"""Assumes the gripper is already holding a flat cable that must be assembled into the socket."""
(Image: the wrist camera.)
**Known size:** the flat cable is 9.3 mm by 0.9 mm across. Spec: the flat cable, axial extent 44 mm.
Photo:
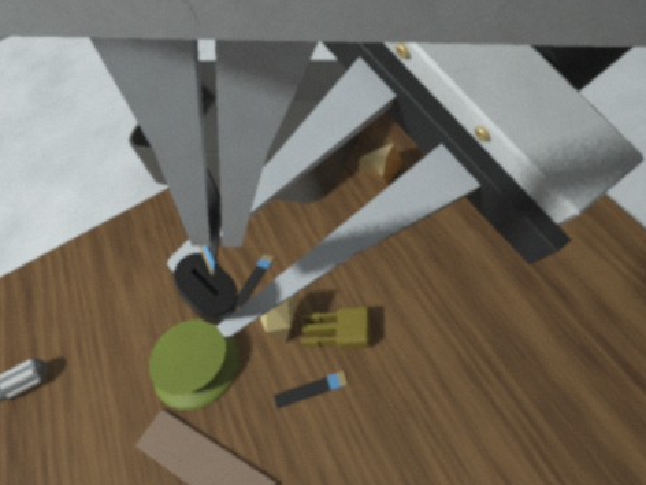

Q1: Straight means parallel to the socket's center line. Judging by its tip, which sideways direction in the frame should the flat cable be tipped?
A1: Right

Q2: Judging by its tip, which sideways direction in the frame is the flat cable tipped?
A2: Left

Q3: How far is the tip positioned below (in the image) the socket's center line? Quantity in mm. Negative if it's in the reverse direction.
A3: -4.2

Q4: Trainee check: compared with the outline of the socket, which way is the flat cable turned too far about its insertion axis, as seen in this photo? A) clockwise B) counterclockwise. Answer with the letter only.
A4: A

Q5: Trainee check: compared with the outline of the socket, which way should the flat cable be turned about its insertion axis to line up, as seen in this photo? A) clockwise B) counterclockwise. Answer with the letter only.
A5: B

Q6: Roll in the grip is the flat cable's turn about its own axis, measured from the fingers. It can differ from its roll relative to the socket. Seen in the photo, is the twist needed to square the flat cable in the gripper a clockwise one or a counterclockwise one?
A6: It's a clockwise twist.

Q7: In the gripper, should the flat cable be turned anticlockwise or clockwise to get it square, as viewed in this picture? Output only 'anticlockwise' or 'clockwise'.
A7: clockwise

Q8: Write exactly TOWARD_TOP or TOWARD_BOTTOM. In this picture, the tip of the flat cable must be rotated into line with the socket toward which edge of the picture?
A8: TOWARD_TOP

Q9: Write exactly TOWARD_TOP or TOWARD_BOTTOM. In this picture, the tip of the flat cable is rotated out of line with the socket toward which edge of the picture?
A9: TOWARD_BOTTOM

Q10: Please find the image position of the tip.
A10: x=207, y=261

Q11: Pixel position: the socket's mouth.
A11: x=205, y=281

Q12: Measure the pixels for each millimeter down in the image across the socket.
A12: 3.4

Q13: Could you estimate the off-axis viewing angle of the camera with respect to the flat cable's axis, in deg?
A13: 22 degrees

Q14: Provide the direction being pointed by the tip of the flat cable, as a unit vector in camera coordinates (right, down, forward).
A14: [-0.08, 0.40, 0.92]

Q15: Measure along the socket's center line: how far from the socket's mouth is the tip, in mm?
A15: Hard to tell from nearly end-on: probably 0 to 20 mm. A look from the side would settle it.

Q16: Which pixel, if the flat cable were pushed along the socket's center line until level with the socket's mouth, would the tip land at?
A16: x=208, y=267
